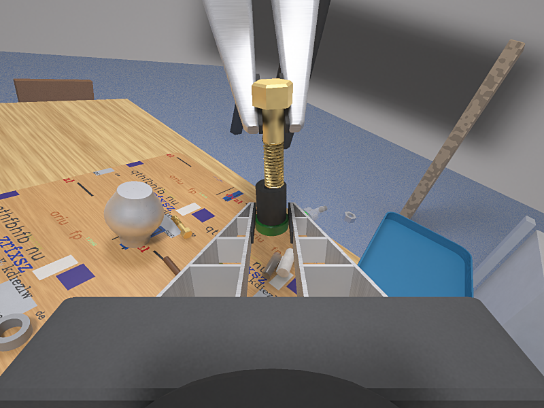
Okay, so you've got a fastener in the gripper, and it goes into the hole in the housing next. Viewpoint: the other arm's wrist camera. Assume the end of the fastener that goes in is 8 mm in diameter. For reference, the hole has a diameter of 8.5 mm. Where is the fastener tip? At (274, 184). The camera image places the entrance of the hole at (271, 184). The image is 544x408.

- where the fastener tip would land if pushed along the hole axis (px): (275, 232)
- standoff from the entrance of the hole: 25 mm
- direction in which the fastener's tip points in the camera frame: [0.02, 0.84, 0.54]
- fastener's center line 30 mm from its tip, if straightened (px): (272, 108)
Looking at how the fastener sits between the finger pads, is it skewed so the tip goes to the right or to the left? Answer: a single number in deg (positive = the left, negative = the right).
0
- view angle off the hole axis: 61°
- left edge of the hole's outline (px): (263, 184)
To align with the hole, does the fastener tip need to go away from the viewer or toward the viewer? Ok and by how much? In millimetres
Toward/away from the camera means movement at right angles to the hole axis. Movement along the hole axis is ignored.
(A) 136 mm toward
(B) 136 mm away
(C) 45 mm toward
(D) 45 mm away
D
